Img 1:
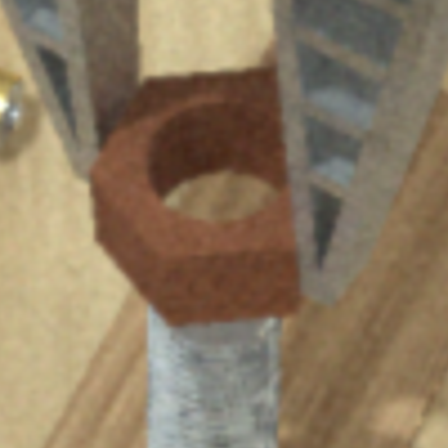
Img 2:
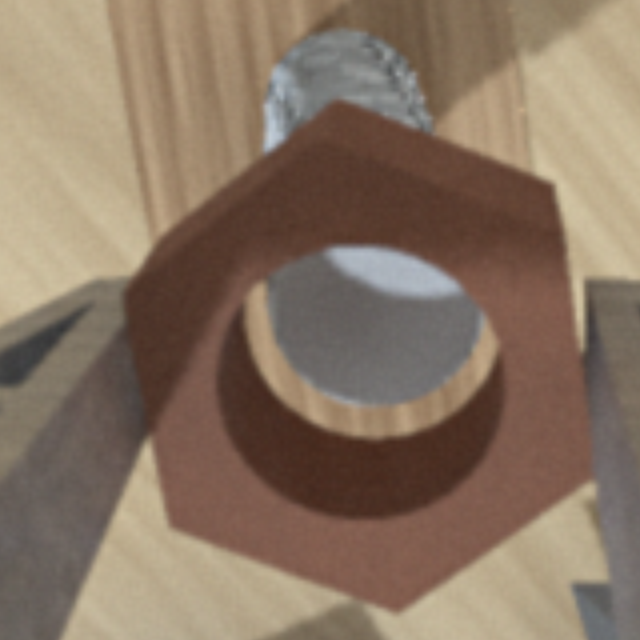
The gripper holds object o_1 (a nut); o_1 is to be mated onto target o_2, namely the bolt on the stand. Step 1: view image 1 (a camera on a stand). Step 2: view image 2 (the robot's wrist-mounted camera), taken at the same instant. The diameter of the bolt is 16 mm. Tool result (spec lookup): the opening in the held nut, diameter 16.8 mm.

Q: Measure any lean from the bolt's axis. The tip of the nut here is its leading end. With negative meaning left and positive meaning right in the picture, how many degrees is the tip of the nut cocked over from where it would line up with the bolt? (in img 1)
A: 3°
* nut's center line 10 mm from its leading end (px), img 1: [220, 180]
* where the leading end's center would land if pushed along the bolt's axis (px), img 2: [365, 270]
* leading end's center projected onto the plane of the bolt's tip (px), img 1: [223, 267]
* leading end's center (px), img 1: [224, 232]
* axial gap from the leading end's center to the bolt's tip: 8.7 mm
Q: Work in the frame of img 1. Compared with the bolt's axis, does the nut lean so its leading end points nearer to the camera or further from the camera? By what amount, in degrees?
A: nearer, 8°
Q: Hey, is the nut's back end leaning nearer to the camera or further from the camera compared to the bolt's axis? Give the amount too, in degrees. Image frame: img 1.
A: further, 8°
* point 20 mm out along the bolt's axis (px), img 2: [402, 436]
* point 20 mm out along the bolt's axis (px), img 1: [217, 209]
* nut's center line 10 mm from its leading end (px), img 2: [363, 367]
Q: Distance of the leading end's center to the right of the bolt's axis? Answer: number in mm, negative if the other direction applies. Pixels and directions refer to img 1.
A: +0.8
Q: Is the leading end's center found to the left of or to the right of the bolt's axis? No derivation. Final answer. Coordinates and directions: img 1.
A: right
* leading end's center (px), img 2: [373, 317]
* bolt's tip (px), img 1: [215, 290]
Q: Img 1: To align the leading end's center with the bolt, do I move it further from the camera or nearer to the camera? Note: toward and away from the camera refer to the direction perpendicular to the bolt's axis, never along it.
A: nearer
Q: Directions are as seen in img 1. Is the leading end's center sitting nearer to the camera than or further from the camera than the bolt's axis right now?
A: further
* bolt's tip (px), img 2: [379, 311]
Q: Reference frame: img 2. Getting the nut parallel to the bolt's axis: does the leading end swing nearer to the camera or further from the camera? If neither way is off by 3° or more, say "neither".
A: nearer
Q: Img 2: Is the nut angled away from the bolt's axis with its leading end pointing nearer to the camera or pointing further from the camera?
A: further
